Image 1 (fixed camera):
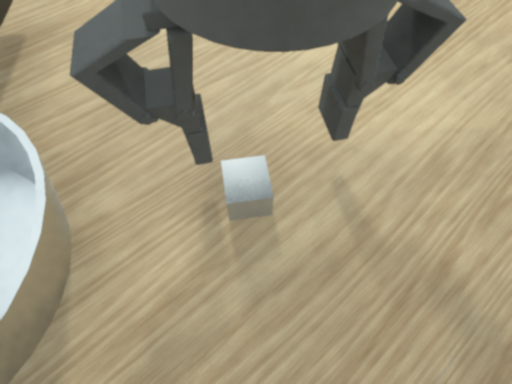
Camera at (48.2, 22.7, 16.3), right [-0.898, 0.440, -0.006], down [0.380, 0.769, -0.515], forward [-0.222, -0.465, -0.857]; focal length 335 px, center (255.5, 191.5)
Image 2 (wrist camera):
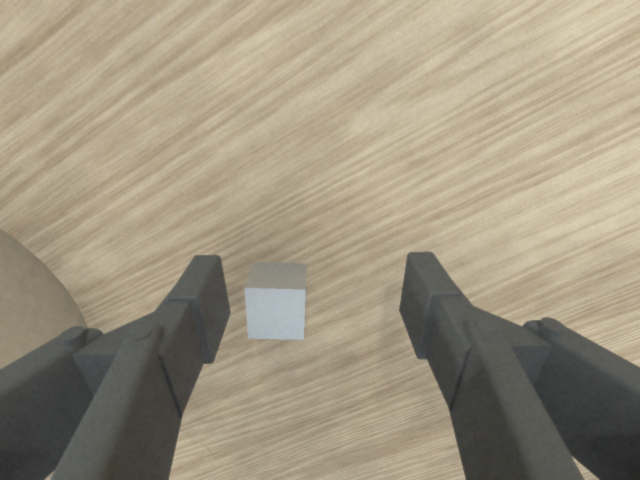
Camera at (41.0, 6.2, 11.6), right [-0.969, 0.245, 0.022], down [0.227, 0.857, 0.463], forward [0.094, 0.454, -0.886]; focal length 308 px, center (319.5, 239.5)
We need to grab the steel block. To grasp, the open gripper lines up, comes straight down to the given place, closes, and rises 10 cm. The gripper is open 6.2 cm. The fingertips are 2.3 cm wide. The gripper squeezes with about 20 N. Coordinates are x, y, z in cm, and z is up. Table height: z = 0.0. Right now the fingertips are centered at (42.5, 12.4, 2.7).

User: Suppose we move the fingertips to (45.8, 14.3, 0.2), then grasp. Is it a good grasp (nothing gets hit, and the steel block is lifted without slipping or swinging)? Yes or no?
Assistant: Yes
